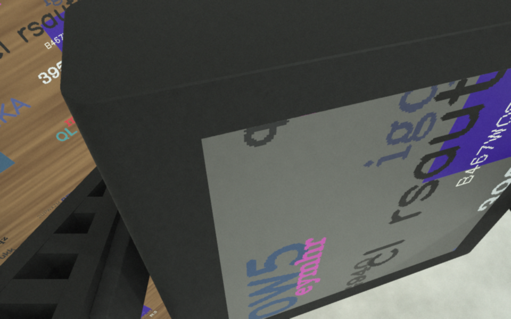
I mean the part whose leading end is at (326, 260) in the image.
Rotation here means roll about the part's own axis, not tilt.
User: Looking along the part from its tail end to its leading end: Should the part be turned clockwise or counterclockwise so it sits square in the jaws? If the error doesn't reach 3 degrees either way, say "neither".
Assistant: Clockwise
